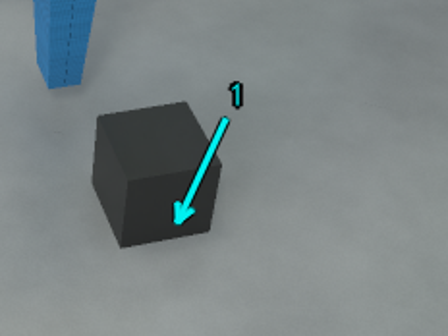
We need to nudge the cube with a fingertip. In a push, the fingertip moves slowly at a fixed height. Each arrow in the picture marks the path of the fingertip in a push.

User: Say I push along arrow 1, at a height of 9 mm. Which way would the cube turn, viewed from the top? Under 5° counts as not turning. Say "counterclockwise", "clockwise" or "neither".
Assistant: clockwise
